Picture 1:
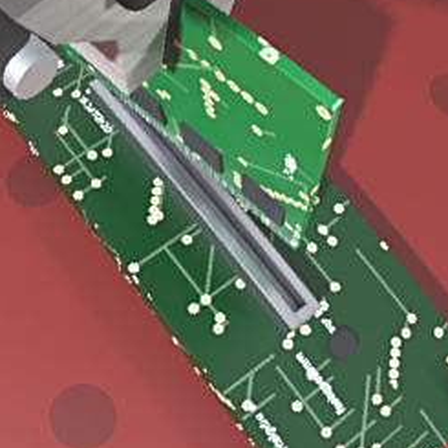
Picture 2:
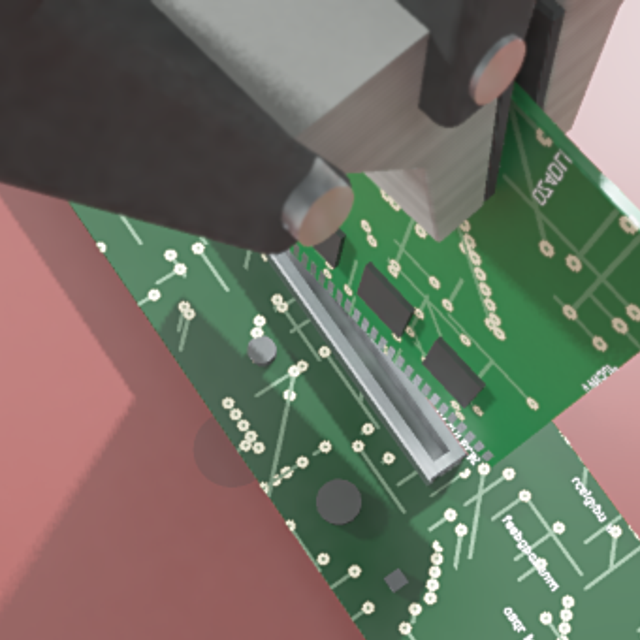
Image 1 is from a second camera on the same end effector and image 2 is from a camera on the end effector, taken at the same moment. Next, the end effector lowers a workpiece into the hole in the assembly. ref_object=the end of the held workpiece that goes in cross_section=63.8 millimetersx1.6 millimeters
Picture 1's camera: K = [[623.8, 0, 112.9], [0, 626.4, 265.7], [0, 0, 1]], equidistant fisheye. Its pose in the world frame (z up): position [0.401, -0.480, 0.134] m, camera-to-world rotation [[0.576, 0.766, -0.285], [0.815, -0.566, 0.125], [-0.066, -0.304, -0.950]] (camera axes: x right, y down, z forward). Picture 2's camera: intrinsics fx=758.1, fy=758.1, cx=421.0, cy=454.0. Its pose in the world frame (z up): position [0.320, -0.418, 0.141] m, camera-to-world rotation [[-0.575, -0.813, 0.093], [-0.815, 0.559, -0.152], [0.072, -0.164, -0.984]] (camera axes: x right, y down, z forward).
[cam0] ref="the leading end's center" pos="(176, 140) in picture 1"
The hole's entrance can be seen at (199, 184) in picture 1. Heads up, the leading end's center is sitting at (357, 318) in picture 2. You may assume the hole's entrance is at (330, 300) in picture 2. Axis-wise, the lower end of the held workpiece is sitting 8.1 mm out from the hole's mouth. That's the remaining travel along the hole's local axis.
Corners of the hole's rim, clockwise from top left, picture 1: (102, 83), (114, 75), (307, 303), (294, 314)
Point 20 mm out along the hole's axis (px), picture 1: (206, 136)
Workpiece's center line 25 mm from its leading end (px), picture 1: (157, 80)
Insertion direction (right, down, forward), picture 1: [0.07, 0.30, 0.95]
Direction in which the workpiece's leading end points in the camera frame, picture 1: [0.21, 0.20, 0.96]
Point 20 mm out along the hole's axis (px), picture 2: (324, 250)
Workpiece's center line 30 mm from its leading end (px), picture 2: (392, 213)
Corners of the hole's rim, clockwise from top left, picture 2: (216, 156), (233, 146), (450, 450), (433, 462)
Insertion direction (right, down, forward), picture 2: [-0.07, 0.16, 0.98]
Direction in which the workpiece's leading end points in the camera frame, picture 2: [-0.22, 0.26, 0.94]
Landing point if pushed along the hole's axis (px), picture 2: (358, 334)
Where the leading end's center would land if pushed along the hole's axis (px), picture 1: (175, 159)
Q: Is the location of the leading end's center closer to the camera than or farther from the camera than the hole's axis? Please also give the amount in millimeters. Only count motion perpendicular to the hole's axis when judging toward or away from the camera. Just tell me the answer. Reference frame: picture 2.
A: Closer, 6 mm
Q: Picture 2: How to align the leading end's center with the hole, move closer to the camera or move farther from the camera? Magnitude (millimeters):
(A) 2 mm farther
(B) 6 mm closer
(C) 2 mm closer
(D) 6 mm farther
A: D
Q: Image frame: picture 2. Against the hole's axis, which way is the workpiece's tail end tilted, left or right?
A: Right
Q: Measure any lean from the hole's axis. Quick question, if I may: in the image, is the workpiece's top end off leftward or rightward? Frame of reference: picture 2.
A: It is off 9.2° rightward.
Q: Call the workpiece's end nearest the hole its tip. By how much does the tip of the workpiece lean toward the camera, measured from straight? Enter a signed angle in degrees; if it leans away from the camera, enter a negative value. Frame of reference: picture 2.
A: 4.8°
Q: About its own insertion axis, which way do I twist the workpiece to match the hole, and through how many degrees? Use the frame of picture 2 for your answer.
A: Clockwise, through 8.1 degrees.
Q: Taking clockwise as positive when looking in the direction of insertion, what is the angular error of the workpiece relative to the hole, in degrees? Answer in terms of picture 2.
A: -8.1°
